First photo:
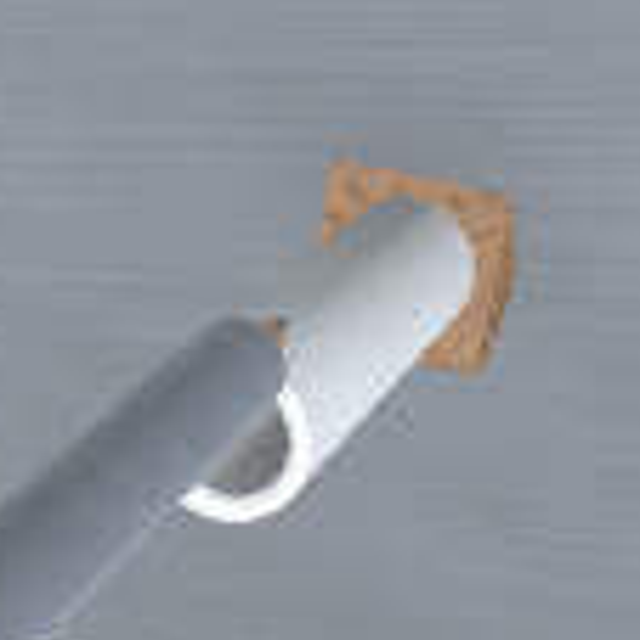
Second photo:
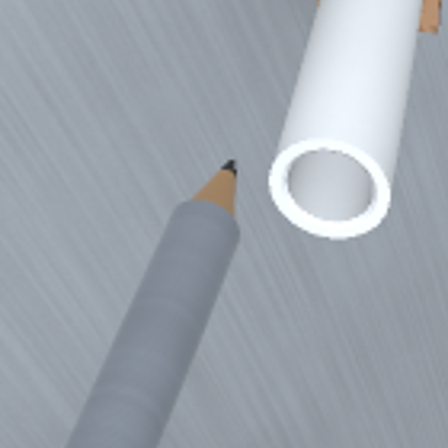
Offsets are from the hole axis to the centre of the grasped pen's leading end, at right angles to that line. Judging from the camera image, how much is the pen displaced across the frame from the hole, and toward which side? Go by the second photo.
11.3 mm toward the left
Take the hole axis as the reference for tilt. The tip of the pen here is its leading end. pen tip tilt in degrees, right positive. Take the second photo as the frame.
2
